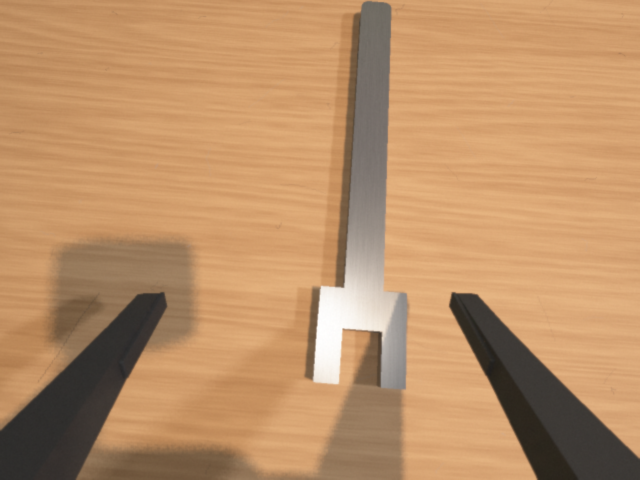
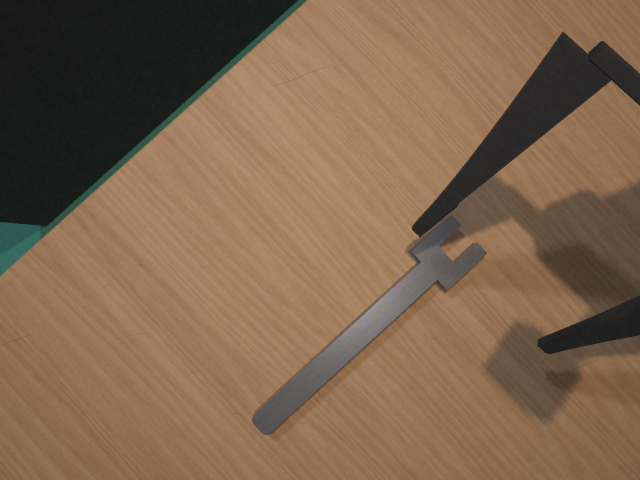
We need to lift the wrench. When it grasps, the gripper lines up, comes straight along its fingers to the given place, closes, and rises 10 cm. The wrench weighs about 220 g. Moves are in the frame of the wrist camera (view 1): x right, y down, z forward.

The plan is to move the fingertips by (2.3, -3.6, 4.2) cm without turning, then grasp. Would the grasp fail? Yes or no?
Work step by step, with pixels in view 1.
Open fingertips: (261, 197) and (470, 199)
Their height above the table: 0.6 cm
Way in: clear.
The fingers overlap it by 0.6 cm from their tips.
Width at the pads: 1.5 cm
Once gripped, the pads press on it about 5° from head-on.
Weight: about 220 g
Center of mass: (367, 183)
The pads can hold that.
Answer: No

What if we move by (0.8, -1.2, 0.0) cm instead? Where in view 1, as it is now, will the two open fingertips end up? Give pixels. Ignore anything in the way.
(192, 261) and (475, 262)

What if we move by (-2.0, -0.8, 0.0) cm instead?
(102, 272) and (387, 273)

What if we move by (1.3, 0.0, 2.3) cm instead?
(226, 289) and (464, 289)

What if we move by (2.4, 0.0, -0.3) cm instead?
(241, 300) and (531, 300)

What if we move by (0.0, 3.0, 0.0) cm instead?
(166, 393) and (449, 391)
